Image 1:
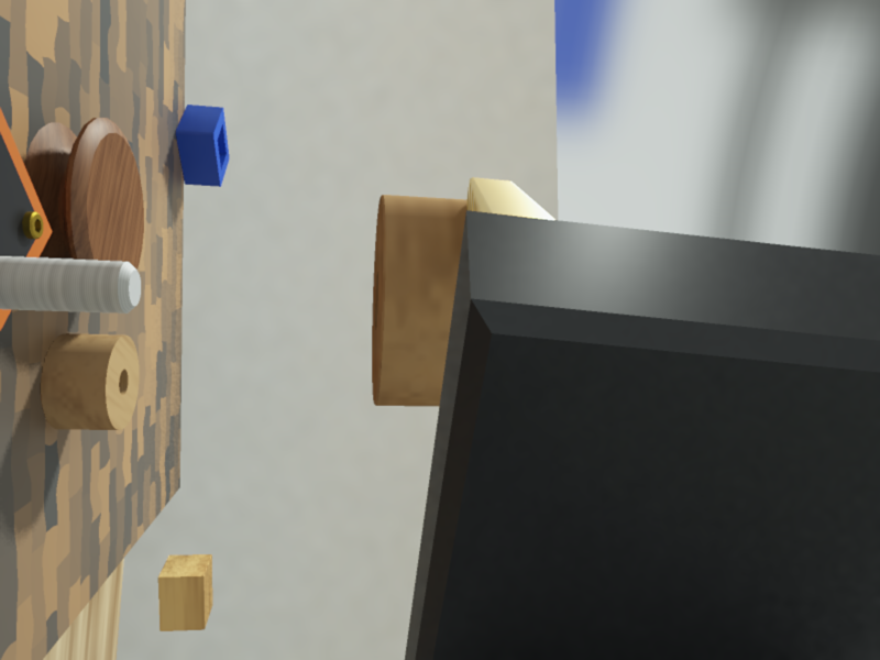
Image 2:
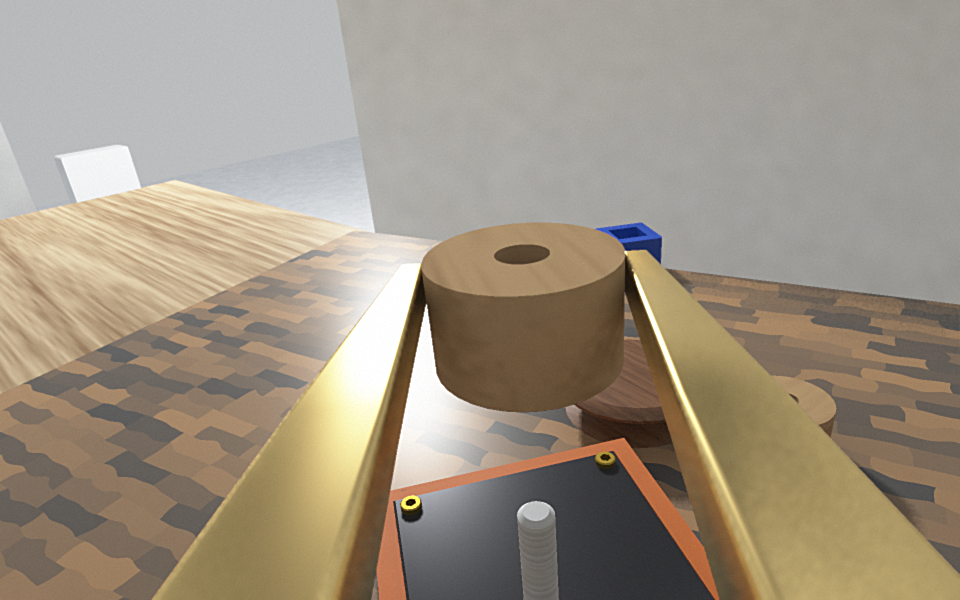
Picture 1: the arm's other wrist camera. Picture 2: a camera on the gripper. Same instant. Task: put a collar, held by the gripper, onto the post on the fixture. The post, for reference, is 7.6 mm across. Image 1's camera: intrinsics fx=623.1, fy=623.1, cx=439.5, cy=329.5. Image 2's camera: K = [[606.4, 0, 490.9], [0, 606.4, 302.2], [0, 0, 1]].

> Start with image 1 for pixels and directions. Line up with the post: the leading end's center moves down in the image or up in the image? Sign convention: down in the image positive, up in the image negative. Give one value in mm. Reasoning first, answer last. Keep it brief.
Leading end at (376, 300), post at (135, 287)
Gap along the axis ≈ 35.6 mm
Pushed straight on, it lands at (134, 291)
Its miss has a component of 3.7 px down in the image
Scale that way ≈ 6.78 px/mm
Offset = 3.7 / 6.78 = 0.5 mm
=> -0.5
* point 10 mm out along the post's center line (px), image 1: (205, 290)
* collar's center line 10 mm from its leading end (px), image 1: (440, 303)
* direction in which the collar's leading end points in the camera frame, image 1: [-0.99, -0.03, -0.15]
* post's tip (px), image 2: (535, 510)
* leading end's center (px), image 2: (528, 358)
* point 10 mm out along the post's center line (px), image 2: (533, 471)
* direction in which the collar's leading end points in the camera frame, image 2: [0.08, 0.90, 0.42]
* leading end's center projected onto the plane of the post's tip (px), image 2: (537, 512)
